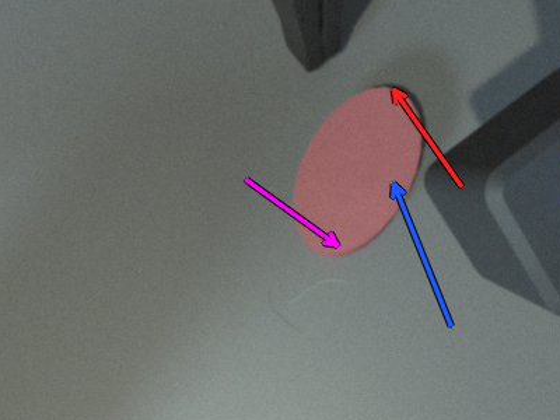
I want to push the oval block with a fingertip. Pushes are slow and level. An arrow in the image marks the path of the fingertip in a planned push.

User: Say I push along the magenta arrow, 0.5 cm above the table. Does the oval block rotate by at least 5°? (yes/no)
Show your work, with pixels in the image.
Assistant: The push goes from (247, 180) to (336, 244).
In the image, it goes mostly right.
The center of mass is at (357, 174).
The push's line passes below the center of mass.
Pushing right, below the center of mass, turns it counterclockwise.
Answer: yes
